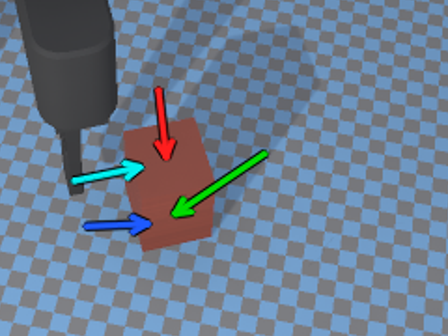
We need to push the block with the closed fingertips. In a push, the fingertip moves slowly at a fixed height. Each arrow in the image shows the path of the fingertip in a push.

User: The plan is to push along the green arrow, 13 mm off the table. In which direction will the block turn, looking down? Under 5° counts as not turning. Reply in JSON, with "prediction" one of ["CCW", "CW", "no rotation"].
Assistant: {"prediction": "CW"}
